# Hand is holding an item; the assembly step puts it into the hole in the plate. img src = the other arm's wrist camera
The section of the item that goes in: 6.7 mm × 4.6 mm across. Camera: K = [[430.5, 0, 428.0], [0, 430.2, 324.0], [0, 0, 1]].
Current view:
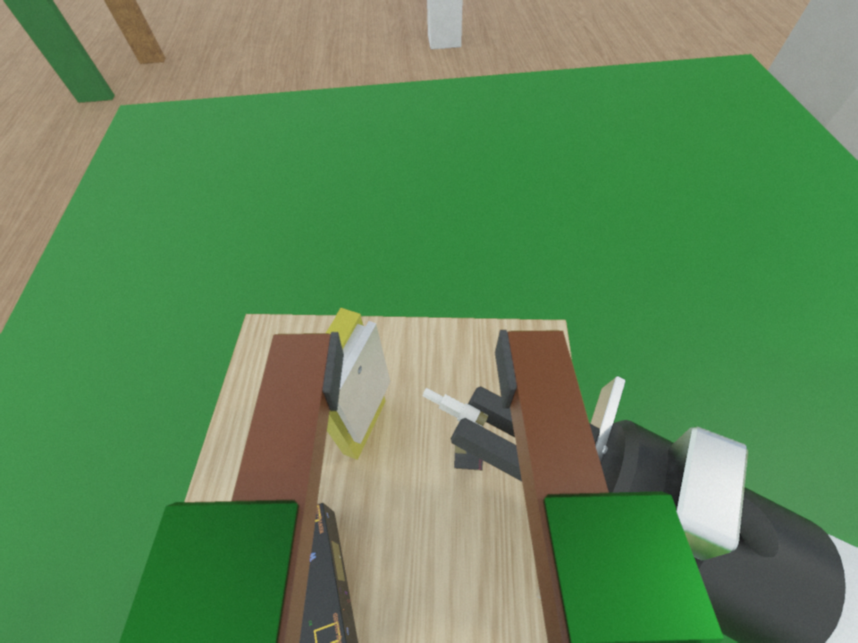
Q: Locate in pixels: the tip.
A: [424, 391]

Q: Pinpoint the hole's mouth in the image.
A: [359, 369]

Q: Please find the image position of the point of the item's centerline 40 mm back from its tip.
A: [483, 423]

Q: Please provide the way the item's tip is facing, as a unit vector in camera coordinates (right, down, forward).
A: [-0.88, -0.45, 0.14]

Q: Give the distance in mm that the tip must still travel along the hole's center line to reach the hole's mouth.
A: 44 mm

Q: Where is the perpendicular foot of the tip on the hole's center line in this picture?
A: [424, 392]

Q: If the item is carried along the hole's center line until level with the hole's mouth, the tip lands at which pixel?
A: [360, 369]

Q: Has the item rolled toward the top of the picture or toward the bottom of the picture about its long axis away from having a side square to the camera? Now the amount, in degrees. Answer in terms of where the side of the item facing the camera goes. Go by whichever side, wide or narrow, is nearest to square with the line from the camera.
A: Hard to tell from this view: probably between 38 deg up and 4 deg down. A closer look or another angle would help.

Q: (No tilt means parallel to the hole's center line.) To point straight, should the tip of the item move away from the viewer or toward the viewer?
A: away

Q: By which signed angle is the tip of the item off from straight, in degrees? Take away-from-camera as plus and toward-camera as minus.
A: -6°

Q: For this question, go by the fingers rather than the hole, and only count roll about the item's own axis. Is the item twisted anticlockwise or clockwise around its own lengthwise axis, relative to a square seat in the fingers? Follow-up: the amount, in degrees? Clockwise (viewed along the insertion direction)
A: Can't tell exactly from this view: somewhere between 6 deg clockwise and 37 deg anticlockwise. A closer look or another angle would help.

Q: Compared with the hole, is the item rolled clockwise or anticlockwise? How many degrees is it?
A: Hard to tell from this view: probably between 11 deg clockwise and 31 deg anticlockwise. I'd look again from closer, or from another side.

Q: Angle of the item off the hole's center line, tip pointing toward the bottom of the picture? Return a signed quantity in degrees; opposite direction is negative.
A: -8

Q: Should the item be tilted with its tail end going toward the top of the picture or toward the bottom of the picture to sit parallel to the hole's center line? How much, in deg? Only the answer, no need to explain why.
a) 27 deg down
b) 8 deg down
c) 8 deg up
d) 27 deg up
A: c
